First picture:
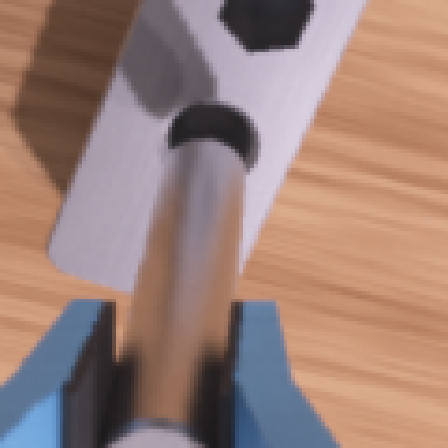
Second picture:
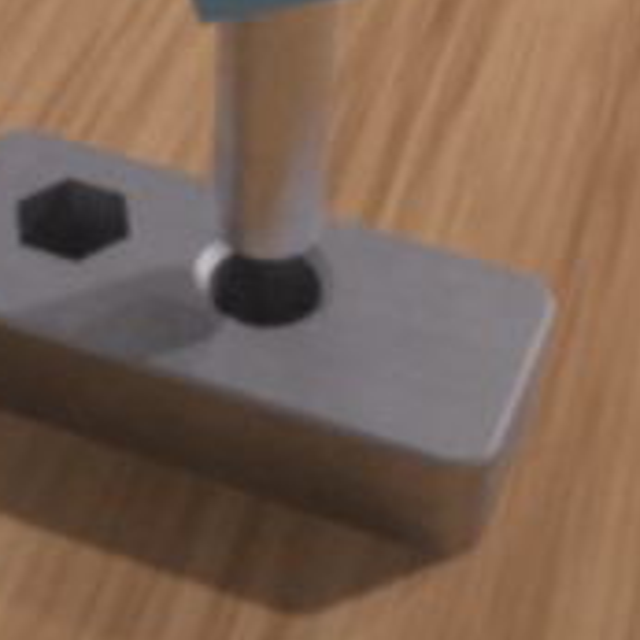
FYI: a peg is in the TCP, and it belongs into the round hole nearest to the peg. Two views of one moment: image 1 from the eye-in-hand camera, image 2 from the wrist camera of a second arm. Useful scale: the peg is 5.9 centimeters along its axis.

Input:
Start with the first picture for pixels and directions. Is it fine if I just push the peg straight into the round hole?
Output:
Yes. It's lined up and straight, so slide it straight in.
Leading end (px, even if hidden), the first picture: (204, 174)
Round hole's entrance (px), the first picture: (208, 144)
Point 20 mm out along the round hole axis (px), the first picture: (198, 211)
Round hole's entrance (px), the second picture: (264, 277)
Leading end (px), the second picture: (267, 224)
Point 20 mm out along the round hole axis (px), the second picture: (270, 163)
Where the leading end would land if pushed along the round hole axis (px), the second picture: (264, 277)
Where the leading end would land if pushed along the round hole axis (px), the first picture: (208, 144)
